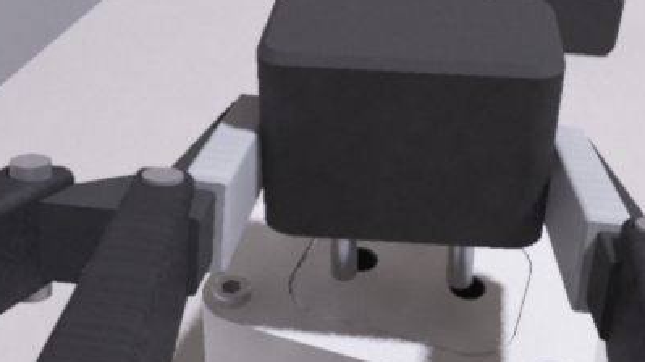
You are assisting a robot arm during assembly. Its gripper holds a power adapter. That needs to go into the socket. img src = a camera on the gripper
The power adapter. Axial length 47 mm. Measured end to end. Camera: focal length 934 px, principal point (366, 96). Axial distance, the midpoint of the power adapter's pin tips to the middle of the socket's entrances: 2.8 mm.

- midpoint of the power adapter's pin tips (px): (401, 278)
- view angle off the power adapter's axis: 49°
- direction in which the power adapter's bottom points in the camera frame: [-0.01, 0.86, 0.51]
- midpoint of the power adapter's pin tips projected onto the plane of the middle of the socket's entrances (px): (399, 290)

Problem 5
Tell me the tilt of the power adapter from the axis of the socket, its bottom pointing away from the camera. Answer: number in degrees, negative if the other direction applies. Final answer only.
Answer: -1

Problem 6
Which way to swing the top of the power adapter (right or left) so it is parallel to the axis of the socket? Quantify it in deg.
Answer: right, 2°

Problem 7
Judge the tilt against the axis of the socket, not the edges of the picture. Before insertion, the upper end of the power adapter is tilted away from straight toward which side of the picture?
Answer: Left

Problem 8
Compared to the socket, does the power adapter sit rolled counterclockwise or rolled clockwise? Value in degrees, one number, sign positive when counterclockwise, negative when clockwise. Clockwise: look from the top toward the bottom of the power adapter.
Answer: 14

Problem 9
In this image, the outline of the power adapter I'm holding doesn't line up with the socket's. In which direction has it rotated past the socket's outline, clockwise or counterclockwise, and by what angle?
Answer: Counterclockwise, 14°.

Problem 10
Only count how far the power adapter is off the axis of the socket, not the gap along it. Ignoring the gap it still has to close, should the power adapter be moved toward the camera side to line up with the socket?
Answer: No

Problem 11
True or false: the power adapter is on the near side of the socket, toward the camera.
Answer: True

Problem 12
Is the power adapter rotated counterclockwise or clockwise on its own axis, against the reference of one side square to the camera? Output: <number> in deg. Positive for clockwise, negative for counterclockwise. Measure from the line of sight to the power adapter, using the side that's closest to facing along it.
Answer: 1
